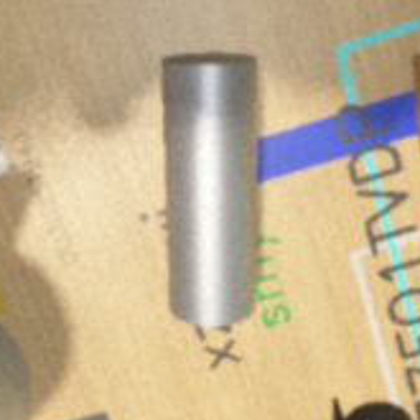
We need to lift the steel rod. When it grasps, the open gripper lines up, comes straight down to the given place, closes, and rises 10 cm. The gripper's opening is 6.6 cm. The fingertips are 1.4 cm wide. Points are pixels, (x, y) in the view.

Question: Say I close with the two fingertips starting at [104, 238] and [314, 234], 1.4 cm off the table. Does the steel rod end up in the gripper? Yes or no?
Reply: Yes
